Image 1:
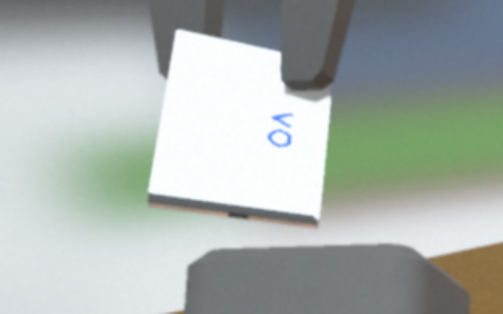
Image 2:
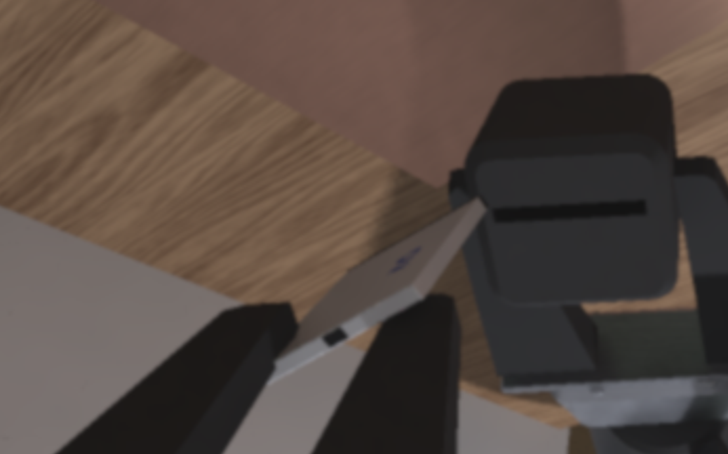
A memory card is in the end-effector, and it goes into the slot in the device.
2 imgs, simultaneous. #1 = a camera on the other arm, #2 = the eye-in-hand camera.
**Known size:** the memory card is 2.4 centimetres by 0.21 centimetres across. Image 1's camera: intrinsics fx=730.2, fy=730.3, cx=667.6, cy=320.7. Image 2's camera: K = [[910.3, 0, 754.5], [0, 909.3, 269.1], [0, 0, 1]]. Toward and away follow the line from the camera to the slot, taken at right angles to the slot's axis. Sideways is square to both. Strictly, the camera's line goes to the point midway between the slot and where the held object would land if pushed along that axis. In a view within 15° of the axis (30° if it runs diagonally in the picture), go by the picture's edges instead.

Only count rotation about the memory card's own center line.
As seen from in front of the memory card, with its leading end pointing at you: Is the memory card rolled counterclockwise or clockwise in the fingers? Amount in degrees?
26.6° clockwise
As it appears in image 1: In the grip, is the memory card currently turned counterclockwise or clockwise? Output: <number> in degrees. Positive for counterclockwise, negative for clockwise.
-26.6
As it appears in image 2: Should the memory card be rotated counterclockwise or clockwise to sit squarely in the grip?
clockwise
